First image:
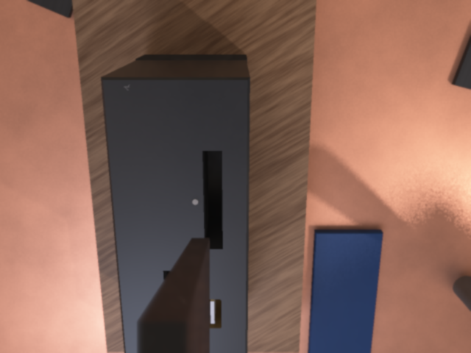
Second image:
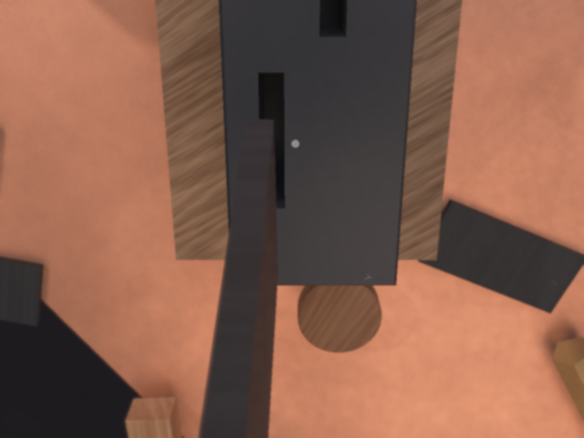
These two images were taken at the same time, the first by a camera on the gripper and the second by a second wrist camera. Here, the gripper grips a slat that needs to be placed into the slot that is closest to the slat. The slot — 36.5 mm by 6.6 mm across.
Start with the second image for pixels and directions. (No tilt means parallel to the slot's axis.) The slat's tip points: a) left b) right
b
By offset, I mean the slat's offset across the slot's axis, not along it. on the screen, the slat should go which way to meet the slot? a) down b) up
a
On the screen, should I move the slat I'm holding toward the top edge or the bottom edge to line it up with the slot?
bottom
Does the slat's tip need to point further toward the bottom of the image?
Yes
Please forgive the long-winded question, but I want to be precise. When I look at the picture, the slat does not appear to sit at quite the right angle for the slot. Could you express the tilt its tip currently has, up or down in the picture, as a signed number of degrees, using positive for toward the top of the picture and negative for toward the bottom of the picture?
+20°
